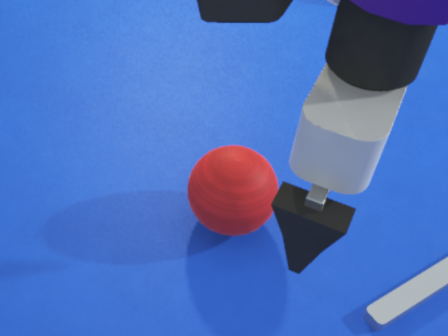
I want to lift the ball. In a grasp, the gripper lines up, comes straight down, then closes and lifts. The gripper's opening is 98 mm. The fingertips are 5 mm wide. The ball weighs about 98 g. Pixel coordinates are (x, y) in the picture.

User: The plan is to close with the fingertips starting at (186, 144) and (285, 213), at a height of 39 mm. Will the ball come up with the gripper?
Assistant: Yes
